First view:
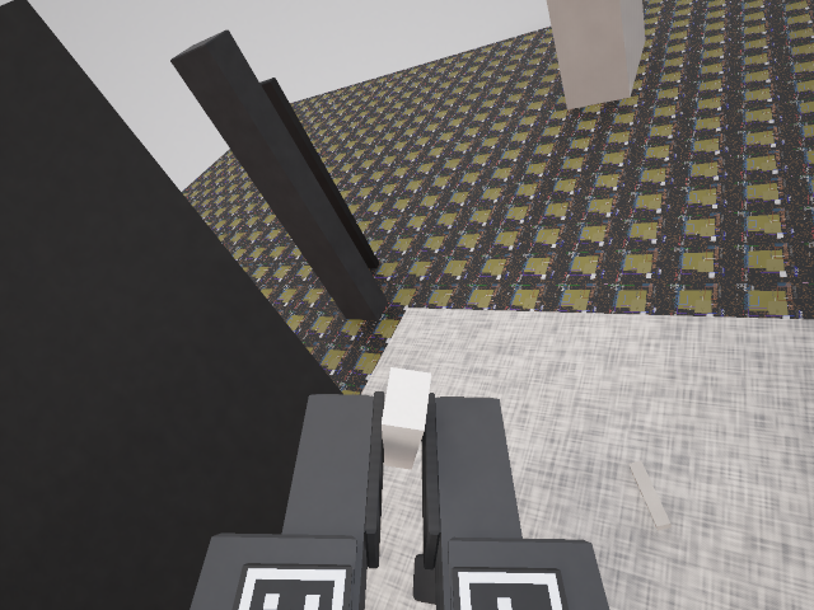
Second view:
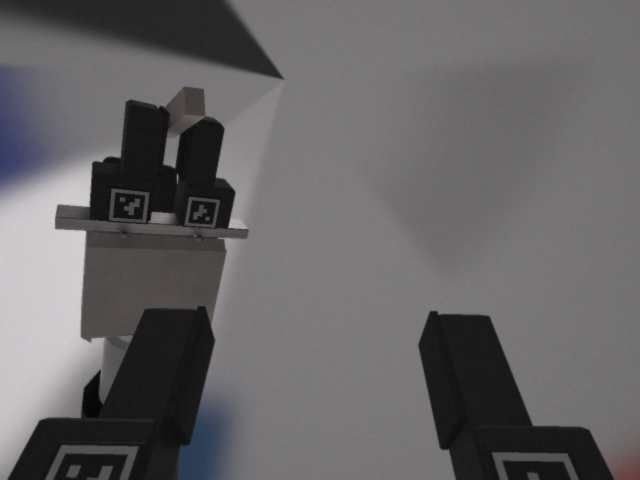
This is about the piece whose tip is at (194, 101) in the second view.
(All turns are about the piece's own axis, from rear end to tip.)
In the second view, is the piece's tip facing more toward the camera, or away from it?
toward

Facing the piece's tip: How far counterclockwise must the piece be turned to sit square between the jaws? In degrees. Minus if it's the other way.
-7

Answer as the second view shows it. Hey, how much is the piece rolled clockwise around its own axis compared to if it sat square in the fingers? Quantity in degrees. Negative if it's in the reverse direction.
-7

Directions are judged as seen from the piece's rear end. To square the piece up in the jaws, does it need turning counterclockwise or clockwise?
counterclockwise
